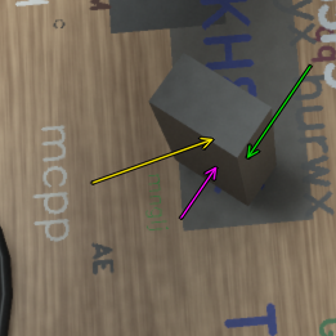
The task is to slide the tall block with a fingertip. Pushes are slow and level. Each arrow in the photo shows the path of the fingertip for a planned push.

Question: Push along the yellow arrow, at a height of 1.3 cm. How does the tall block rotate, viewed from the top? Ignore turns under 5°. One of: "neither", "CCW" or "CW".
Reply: CW
